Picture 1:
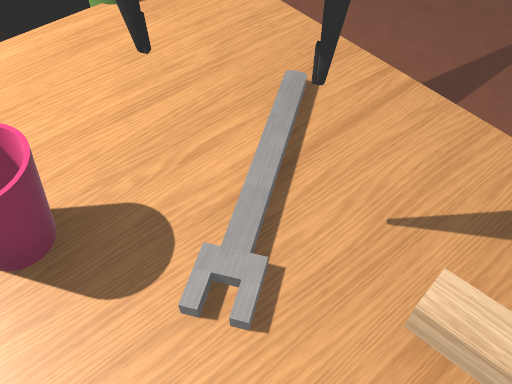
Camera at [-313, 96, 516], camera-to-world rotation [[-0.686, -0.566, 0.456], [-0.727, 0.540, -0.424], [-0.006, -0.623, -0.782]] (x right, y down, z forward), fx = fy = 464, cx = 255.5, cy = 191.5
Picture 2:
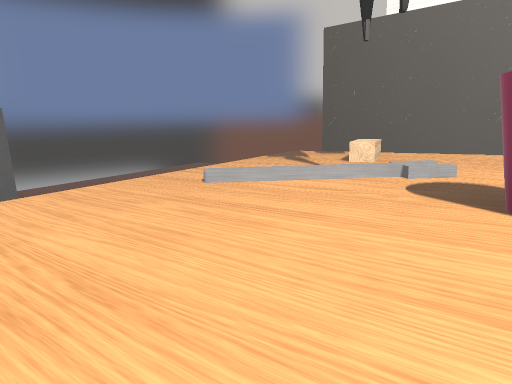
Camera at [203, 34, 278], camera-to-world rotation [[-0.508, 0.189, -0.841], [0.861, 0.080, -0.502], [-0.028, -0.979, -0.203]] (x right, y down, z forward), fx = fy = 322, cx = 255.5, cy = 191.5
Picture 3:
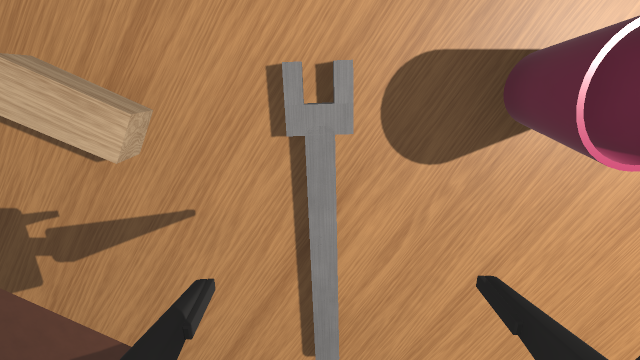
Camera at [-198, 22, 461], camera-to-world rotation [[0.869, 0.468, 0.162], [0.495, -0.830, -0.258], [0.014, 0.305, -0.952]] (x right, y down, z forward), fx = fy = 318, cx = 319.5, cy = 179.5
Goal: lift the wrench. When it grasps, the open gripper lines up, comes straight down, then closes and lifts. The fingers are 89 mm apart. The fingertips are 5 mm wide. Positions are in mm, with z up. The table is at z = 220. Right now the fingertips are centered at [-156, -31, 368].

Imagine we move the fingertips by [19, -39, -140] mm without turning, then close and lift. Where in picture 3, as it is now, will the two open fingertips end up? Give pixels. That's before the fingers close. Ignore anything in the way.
[270, 222] and [381, 221]

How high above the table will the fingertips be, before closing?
8 mm

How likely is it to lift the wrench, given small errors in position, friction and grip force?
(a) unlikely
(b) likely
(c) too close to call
b

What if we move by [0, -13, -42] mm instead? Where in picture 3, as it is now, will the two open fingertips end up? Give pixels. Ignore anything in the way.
[230, 249] and [417, 247]

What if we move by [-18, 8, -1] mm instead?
[176, 240] and [447, 237]

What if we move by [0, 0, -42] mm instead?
[242, 227] and [432, 225]

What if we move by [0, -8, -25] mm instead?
[225, 261] and [435, 258]

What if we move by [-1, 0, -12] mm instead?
[221, 262] and [457, 259]

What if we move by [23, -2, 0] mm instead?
[273, 315] and [523, 312]
